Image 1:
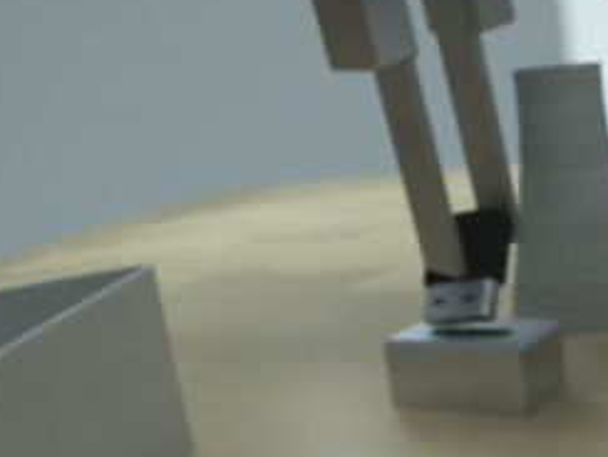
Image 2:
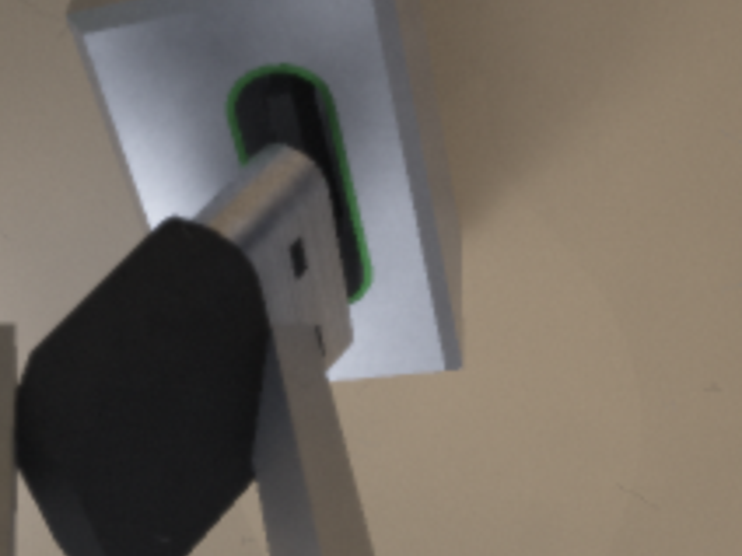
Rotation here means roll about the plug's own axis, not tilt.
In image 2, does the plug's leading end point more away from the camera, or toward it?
Away

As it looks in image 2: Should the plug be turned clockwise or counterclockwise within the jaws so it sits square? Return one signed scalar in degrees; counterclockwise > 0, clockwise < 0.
-22

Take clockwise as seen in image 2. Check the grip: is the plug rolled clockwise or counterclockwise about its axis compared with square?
Counterclockwise
